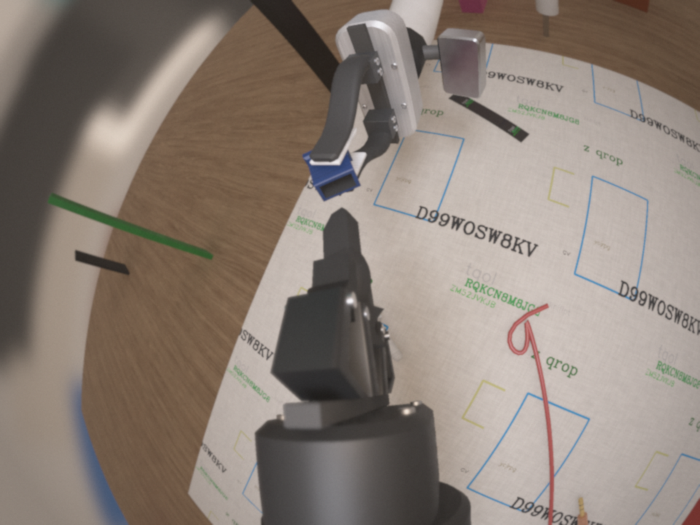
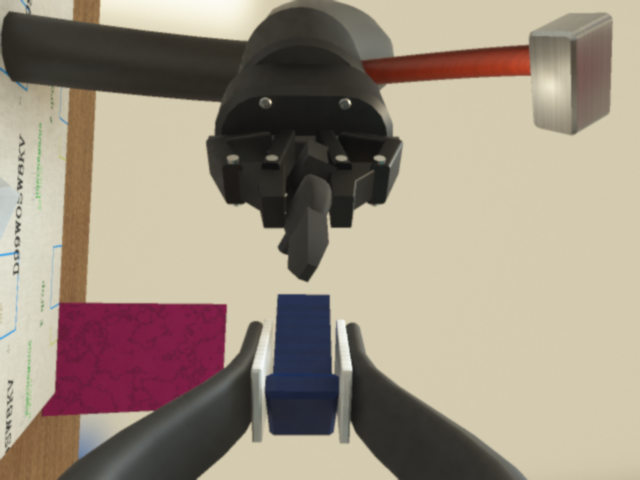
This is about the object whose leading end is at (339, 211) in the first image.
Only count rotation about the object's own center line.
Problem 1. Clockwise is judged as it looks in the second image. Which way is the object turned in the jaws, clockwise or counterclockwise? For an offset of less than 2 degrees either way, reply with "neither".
clockwise
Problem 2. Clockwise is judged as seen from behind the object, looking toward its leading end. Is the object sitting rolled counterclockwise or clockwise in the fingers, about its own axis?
counterclockwise
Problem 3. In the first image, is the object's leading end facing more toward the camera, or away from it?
away
